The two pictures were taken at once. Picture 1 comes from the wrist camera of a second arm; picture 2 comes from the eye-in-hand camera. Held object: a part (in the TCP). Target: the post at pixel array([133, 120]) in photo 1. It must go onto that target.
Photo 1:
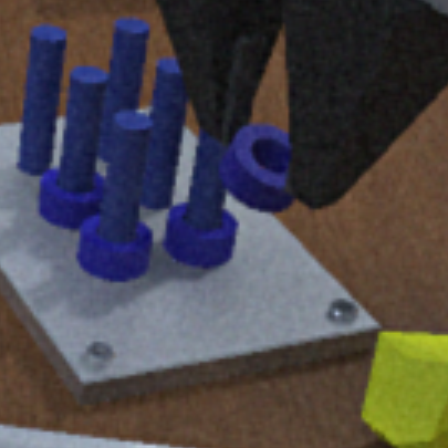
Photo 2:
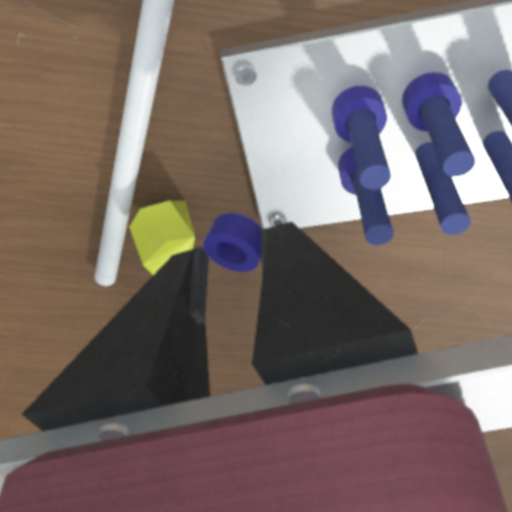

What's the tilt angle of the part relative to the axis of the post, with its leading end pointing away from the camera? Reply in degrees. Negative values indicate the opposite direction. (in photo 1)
15
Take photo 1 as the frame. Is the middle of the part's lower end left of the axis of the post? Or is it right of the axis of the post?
right
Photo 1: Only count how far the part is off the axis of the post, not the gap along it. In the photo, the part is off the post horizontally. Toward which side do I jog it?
The left side
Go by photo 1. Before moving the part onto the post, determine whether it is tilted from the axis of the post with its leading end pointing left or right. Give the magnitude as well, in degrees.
left, 14°
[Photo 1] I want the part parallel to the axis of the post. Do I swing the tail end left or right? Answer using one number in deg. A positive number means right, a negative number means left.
-14
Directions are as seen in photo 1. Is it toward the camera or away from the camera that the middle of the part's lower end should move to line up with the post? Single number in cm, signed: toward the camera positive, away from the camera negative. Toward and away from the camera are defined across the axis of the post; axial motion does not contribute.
-2.5
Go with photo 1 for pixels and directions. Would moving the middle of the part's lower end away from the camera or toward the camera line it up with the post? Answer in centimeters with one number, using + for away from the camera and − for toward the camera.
2.5
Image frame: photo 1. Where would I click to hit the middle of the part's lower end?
[257, 182]
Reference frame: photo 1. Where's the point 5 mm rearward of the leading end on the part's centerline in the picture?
[268, 162]
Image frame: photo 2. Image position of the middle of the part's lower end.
[240, 232]
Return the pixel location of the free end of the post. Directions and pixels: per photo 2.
[375, 177]
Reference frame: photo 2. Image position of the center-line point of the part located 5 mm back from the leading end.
[233, 247]
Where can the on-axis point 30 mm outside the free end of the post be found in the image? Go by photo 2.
[401, 270]
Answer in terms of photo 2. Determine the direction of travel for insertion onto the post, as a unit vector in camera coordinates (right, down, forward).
[0.01, -0.68, 0.73]
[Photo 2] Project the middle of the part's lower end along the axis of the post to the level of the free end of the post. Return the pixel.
[240, 217]
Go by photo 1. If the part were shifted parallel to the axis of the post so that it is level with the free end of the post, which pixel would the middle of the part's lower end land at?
[252, 209]
